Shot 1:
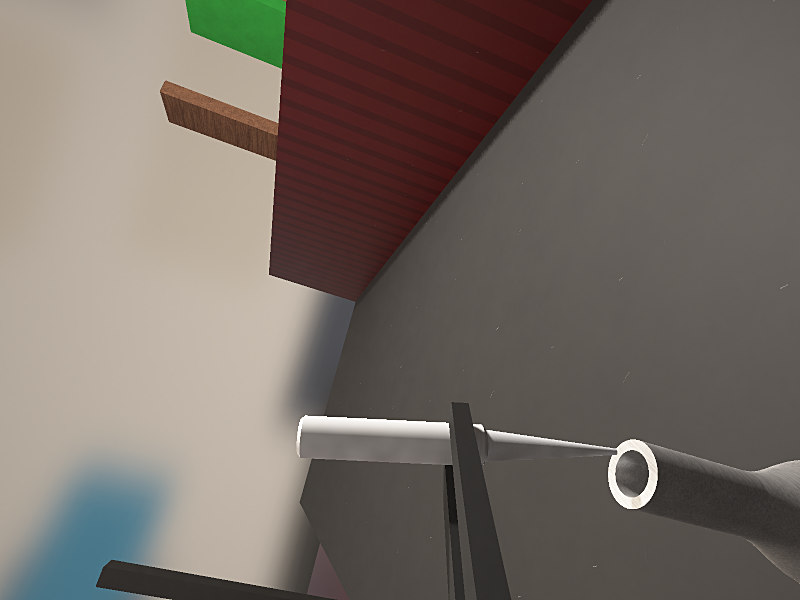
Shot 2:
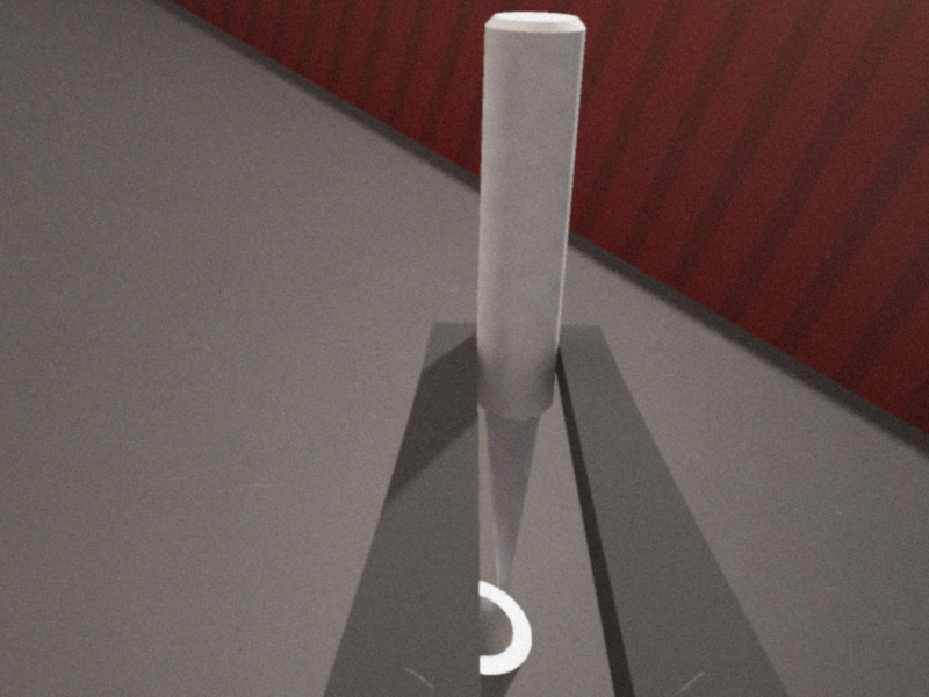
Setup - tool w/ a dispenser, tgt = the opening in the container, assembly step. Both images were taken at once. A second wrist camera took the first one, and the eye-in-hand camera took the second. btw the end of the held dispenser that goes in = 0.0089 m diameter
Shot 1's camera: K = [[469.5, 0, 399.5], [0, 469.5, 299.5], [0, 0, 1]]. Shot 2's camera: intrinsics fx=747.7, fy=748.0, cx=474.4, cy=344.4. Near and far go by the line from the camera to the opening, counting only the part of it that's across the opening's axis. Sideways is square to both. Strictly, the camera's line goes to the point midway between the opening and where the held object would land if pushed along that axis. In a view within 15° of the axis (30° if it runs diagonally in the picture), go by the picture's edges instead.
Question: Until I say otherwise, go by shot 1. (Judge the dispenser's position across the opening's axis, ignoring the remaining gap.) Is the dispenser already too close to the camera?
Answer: No
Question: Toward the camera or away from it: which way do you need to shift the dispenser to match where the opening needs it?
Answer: Toward
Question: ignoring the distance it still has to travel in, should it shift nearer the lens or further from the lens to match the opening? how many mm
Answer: nearer the lens, 0.9 mm
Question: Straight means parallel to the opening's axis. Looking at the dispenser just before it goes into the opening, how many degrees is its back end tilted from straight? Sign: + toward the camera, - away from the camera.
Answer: -12°
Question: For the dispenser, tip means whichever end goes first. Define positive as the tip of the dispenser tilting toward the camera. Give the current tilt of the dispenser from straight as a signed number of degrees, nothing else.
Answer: 12
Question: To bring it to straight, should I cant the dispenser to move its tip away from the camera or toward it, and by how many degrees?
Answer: Tip away from the camera, 12°
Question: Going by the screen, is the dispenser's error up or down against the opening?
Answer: The error is up on the screen.
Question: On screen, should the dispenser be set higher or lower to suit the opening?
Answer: lower
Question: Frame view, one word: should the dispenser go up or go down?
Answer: down
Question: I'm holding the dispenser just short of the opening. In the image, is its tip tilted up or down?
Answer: Up
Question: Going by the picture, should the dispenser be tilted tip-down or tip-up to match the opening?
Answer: tip-down
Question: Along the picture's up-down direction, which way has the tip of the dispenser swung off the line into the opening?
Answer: Upward
